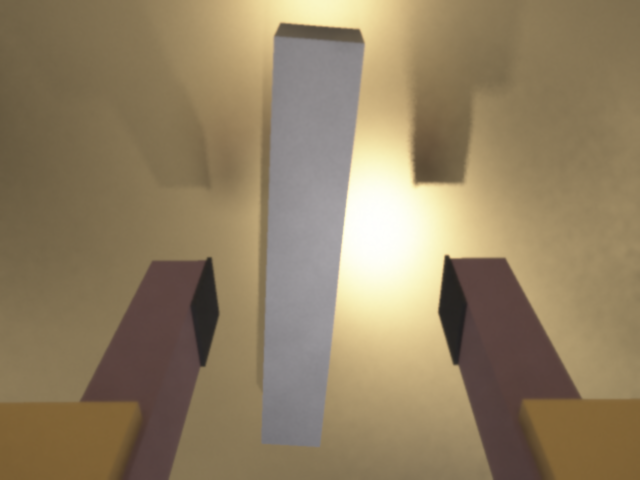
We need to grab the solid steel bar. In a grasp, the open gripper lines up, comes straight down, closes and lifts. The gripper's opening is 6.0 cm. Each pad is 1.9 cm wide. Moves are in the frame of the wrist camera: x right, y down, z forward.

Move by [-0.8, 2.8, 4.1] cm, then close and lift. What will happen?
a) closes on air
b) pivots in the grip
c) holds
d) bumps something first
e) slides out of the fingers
c

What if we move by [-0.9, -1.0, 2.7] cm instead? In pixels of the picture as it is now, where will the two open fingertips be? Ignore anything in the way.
[204, 246] and [392, 244]

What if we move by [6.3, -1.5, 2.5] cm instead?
[431, 230] and [623, 228]
